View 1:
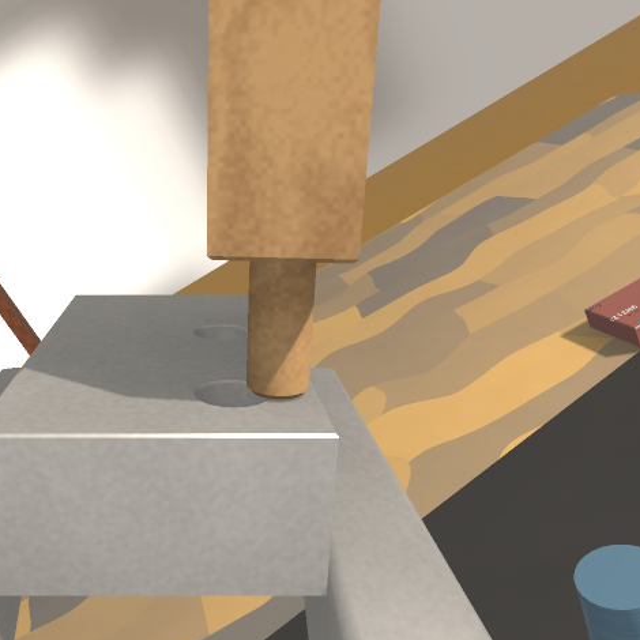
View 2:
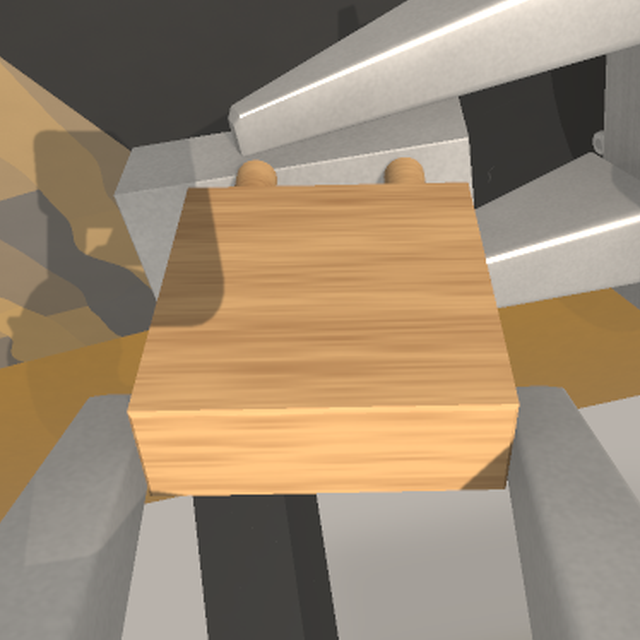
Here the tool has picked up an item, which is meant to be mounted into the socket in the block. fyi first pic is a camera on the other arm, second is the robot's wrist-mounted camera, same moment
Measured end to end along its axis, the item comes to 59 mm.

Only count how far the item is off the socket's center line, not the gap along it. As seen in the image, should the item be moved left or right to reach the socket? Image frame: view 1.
Left
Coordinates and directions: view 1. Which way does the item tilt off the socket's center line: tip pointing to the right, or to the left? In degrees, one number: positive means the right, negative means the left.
0
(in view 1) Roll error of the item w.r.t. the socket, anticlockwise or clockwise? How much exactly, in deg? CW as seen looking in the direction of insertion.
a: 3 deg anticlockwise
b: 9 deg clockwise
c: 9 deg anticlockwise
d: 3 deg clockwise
b
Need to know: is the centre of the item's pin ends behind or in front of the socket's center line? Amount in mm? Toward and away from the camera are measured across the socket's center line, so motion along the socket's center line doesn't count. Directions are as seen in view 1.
0.7 mm behind
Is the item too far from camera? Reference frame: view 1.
Yes
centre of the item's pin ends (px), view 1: x=279, y=356
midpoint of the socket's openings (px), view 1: x=226, y=358
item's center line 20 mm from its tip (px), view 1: x=288, y=176
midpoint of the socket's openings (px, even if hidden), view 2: x=338, y=210
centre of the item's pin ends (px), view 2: x=330, y=175
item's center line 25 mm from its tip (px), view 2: x=328, y=267
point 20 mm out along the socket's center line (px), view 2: x=338, y=283
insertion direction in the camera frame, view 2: [-0.01, -0.68, 0.73]
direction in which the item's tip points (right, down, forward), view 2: [-0.01, -0.68, 0.73]
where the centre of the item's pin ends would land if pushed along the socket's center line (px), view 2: x=330, y=175
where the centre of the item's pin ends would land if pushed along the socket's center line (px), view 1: x=279, y=357
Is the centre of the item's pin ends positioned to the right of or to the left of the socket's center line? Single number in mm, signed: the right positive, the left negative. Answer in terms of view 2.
-1.3
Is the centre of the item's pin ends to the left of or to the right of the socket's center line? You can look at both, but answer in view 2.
left
